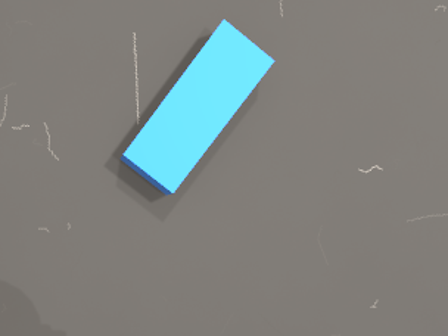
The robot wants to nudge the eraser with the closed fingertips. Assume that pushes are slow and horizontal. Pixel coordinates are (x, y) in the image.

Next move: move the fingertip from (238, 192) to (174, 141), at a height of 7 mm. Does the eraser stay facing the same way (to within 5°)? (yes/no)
no

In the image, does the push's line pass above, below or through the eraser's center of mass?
Below it

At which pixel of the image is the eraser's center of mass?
(193, 112)

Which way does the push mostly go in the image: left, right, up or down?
left
